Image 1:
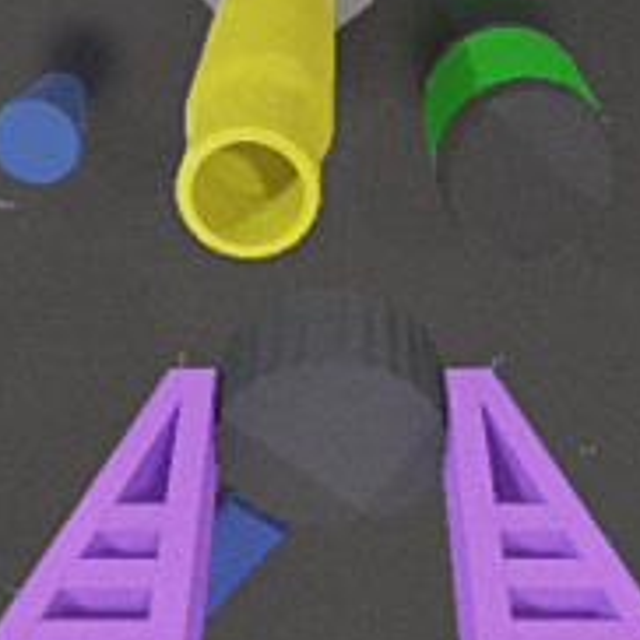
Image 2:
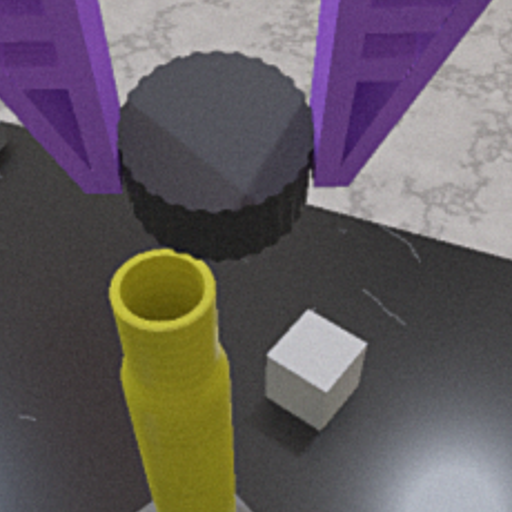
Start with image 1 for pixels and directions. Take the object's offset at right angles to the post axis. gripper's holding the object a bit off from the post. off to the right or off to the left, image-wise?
to the right
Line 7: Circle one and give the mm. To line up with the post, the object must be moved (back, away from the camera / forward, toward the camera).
Forward, toward the camera, 7.5 mm
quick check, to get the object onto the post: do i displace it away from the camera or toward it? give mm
toward the camera, 7.5 mm
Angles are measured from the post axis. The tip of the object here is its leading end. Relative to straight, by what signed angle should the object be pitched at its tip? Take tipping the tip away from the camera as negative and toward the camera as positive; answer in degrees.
-11°
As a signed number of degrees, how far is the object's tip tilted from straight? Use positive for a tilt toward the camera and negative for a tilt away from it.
+11°
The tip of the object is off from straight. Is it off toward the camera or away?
toward
